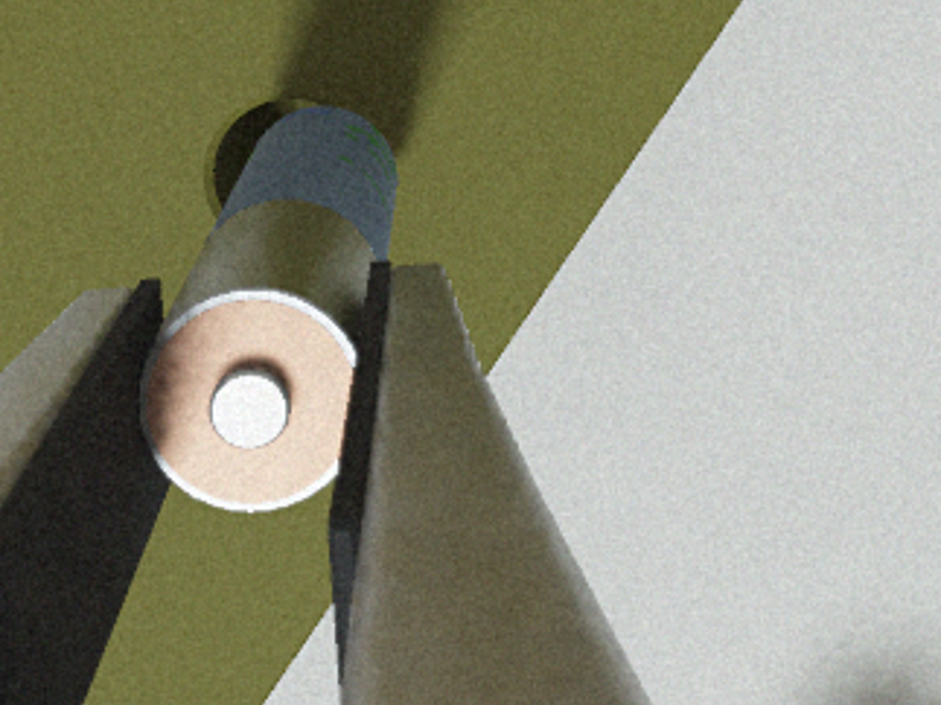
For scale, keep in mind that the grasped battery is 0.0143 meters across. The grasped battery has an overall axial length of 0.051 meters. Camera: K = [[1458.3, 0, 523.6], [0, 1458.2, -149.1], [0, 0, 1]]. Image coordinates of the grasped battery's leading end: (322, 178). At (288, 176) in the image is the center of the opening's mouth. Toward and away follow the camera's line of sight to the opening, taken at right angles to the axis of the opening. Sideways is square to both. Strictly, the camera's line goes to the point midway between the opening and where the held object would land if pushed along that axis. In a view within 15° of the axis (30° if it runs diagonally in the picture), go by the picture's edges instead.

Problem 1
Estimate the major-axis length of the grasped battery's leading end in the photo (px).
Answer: 150

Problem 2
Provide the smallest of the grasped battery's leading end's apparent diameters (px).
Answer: 146

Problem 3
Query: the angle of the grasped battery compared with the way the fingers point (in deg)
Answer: 0

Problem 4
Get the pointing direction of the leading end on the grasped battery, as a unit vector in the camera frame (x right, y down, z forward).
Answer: [-0.05, -0.05, 1.00]

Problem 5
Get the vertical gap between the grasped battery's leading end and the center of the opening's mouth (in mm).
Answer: 8

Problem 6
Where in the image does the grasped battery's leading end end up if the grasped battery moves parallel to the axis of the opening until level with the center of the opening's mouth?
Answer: (332, 158)

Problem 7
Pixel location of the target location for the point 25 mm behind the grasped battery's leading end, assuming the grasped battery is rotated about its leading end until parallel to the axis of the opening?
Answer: (281, 266)

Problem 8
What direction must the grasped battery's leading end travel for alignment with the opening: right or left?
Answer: Left

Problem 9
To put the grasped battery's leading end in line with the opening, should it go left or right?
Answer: Left

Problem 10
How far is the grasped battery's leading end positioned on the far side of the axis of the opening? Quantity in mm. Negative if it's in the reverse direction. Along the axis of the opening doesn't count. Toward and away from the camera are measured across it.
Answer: -4

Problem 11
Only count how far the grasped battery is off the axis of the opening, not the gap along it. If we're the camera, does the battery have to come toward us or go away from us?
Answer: away from us

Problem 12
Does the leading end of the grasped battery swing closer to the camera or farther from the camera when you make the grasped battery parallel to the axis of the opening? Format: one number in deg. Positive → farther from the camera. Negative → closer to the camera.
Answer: -1

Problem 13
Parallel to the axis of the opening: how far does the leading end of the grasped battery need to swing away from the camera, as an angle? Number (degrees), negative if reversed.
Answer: -1

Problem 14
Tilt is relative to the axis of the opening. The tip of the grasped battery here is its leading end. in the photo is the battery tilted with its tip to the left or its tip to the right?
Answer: left
